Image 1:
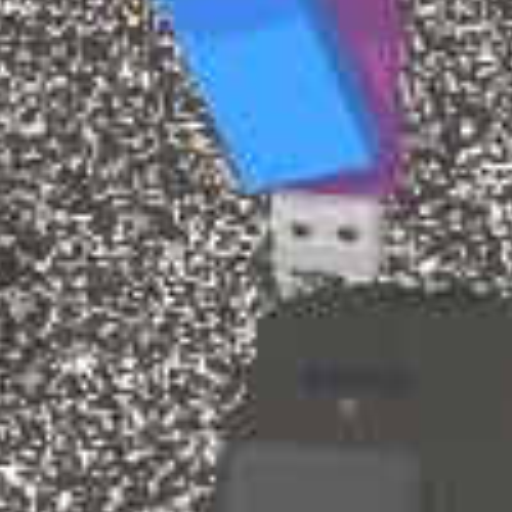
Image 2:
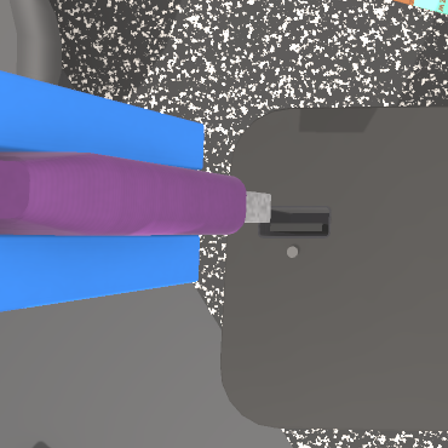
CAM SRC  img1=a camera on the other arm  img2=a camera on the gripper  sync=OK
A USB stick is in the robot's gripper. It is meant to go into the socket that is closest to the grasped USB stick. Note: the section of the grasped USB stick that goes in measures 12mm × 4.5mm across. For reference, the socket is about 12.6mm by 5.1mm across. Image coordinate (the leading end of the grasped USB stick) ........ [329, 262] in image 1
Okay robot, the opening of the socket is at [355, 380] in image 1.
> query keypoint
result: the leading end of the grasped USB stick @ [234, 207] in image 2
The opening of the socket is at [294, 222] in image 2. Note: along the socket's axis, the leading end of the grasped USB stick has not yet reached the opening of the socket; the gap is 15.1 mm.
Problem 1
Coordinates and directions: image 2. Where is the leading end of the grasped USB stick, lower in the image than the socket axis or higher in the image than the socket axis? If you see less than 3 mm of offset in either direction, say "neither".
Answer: neither
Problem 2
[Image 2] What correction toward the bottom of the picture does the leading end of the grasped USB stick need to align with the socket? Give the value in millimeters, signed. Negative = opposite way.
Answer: +0.7
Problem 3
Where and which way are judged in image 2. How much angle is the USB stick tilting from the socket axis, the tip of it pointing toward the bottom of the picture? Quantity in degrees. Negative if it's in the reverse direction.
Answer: -3
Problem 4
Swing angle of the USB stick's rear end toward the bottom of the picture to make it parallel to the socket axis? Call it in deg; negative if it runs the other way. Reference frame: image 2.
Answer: -3
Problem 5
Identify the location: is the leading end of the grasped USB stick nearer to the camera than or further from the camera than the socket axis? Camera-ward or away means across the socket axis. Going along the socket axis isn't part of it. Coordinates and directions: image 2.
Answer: Further
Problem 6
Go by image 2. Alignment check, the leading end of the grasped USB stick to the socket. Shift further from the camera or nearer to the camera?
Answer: Nearer
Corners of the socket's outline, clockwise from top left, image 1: [305, 363], [411, 372], [405, 398], [298, 388]
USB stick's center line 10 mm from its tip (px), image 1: [327, 190]
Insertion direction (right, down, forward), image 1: [0.03, 0.90, 0.43]
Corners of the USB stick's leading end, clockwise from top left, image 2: [197, 193], [271, 193], [270, 222], [196, 221]
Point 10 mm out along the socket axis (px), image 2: [268, 218]
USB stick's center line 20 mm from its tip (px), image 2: [150, 201]
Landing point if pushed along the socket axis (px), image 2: [278, 215]
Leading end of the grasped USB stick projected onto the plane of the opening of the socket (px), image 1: [331, 372]
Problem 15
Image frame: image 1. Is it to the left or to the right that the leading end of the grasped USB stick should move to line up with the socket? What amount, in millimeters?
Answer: 2.8 mm right
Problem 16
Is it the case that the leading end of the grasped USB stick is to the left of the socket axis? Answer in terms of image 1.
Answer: Yes
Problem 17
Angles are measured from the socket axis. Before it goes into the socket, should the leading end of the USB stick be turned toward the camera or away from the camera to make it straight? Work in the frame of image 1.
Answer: toward
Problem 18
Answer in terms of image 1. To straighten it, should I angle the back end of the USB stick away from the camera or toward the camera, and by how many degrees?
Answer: Away from the camera, 3 degrees
